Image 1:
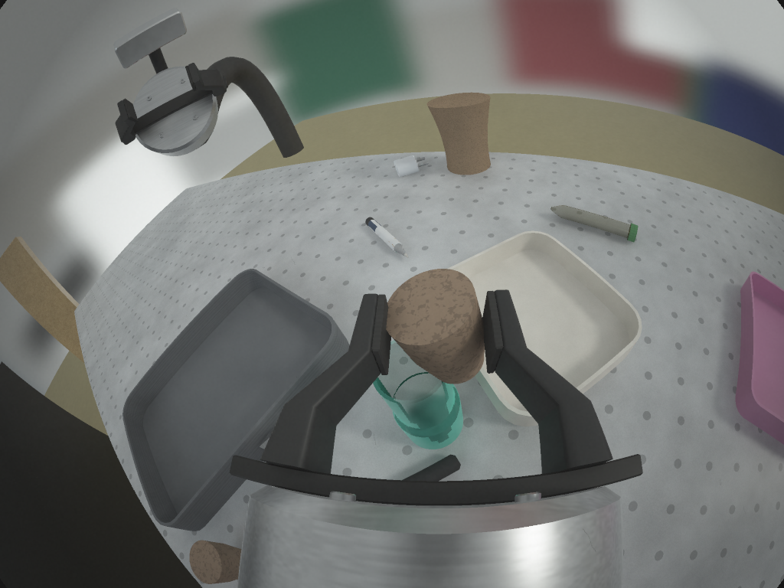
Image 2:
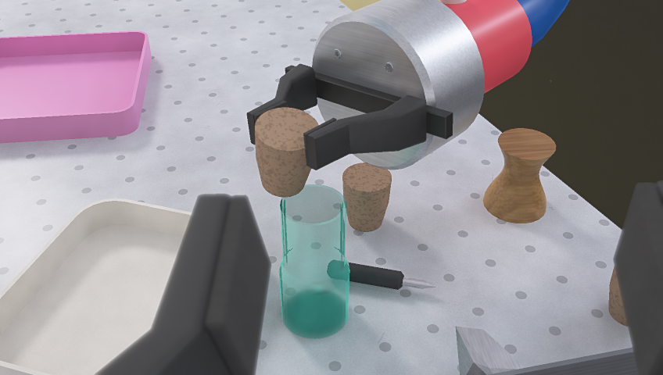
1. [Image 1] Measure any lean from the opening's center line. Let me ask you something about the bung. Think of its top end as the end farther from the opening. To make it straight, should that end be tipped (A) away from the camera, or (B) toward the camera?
B
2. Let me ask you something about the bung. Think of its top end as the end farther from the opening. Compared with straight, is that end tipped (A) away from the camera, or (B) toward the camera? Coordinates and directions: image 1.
A
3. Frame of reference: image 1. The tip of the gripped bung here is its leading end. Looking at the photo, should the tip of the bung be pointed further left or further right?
It should be pointed further left.
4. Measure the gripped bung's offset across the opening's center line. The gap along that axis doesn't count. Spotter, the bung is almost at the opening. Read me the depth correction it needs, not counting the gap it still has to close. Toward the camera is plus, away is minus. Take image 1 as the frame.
-5.1 mm
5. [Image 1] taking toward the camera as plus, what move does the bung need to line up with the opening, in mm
-5.1 mm
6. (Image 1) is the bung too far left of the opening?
no
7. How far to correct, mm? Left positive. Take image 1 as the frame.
19.6 mm
